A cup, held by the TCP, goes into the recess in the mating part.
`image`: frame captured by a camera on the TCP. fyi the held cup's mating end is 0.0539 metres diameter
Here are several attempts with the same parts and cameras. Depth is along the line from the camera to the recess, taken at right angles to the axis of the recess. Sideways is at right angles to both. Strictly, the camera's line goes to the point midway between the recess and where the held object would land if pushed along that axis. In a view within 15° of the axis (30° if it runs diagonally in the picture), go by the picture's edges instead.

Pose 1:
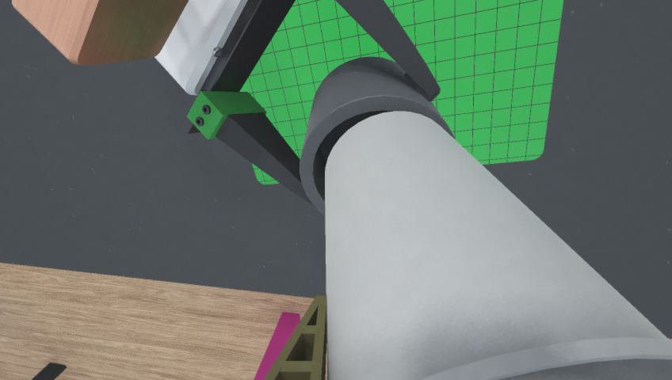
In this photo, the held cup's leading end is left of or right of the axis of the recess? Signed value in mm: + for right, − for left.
4.7
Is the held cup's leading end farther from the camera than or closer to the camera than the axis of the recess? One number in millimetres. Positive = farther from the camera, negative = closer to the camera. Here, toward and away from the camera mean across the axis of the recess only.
-1.7
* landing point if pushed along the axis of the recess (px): (388, 168)

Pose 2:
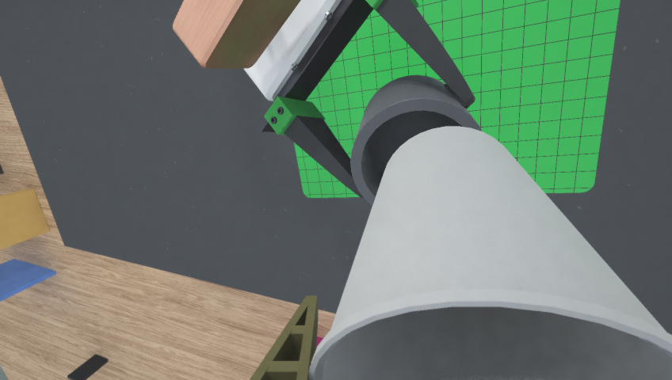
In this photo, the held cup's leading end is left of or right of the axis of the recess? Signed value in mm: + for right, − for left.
10.8
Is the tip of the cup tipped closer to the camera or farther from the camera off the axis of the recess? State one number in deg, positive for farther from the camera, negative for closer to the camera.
2
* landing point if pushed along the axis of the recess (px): (438, 162)

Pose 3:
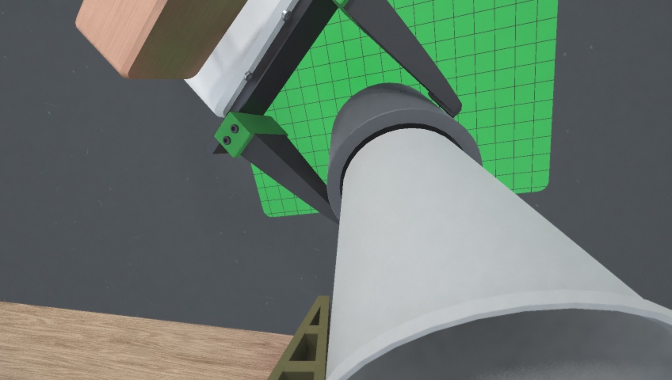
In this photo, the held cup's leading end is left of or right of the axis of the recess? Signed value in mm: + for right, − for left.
0.0
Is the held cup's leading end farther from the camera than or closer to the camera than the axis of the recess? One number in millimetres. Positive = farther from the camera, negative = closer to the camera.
0.0
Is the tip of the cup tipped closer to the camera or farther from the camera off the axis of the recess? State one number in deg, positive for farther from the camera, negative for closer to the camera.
0
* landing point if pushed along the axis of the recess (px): (403, 186)

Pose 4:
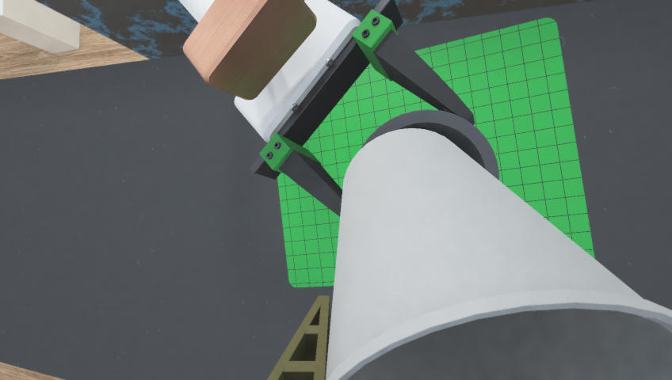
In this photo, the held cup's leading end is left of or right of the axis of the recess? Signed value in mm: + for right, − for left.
-9.7
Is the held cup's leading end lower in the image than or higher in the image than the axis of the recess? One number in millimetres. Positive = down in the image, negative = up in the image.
0.8
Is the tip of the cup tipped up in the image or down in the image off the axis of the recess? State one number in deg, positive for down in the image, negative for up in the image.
-20
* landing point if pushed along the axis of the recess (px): (402, 185)
